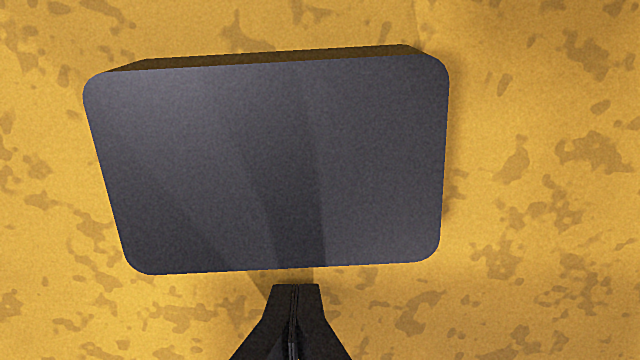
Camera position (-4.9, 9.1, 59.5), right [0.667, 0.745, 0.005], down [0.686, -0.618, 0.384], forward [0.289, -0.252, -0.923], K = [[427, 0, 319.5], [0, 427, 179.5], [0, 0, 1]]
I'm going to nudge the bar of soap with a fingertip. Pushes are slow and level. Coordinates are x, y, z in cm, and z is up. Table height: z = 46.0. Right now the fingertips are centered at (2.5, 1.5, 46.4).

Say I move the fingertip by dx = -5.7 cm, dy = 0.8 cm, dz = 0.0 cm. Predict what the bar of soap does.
It slides, and turns clockwise by about 25° (seen from above).
